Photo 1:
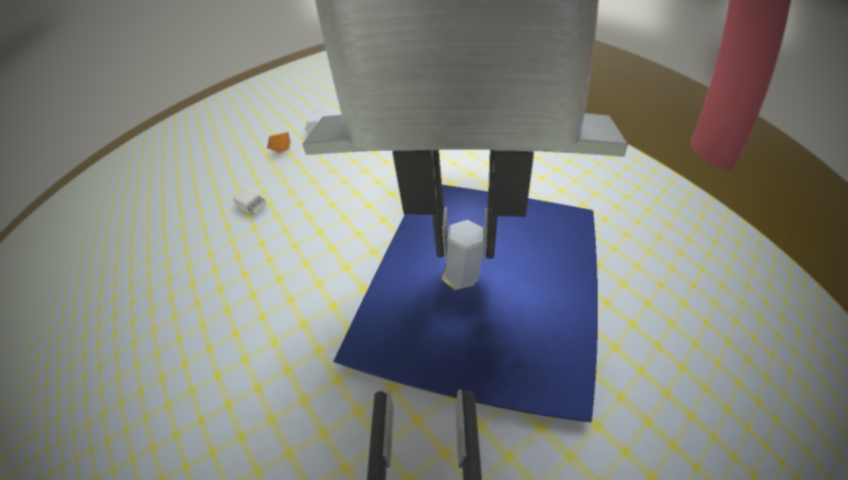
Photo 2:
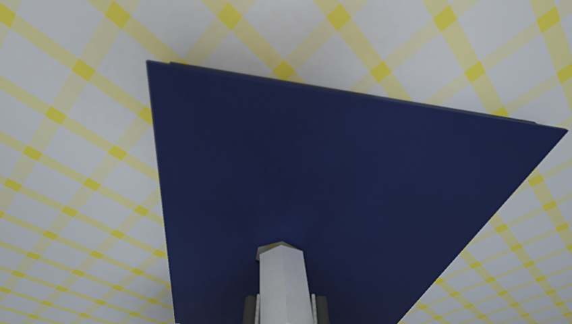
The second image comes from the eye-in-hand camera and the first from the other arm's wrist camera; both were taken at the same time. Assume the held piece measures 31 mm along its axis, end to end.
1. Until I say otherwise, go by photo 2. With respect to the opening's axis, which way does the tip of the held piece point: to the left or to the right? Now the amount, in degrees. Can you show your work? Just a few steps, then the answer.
Tip at (281,258)
20 mm back along its center line: (285,305)
If it were straight, that would be at (282,306)
The difference has a component of 2.9 px to the right
At about 2.77 px/mm, that's 2.9 / 2.77 = 1.0 mm
Its rear end leans asin(1.0 / 20) = 3° that way, so its tip points to the left
Answer: 3° left
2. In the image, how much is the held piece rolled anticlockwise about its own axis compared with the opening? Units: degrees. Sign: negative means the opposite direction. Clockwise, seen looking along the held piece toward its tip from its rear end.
10
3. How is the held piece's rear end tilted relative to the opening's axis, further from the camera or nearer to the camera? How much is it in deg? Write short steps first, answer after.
If it were straight, the held piece would be seen about 55° from end-on
It's seen about 55° from end-on
Its rear end leans 55 - 55 = 0°
Answer: 0°
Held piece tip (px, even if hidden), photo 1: (461,273)
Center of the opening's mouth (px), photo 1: (459,274)
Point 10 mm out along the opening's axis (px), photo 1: (459,262)
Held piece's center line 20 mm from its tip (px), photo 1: (464,249)
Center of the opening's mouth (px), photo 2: (278,256)
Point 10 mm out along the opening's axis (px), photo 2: (278,279)
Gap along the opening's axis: 0.6 mm
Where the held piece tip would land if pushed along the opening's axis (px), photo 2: (281,256)
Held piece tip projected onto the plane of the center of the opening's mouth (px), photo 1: (461,274)
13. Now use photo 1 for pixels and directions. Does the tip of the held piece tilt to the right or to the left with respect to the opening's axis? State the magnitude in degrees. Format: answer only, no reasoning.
3° left
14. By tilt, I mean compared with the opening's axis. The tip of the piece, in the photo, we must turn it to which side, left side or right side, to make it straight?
right
